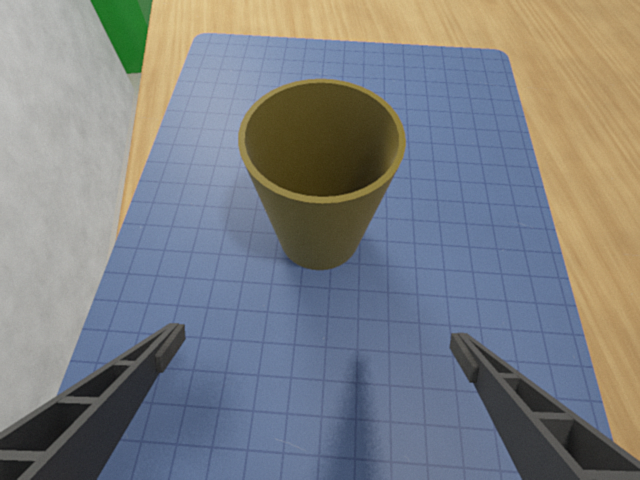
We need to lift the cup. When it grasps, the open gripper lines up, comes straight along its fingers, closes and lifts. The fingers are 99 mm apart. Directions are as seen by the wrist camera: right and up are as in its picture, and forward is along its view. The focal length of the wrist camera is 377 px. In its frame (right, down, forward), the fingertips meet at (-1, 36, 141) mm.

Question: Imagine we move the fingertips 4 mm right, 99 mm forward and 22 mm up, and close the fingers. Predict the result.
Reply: The fingers miss it, and close on air.

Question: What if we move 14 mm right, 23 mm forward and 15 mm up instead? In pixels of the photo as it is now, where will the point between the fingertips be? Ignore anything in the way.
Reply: (351, 287)

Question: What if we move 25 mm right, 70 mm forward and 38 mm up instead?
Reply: (362, 236)

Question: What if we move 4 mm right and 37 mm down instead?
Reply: (327, 433)

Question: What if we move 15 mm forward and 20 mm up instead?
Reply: (317, 278)
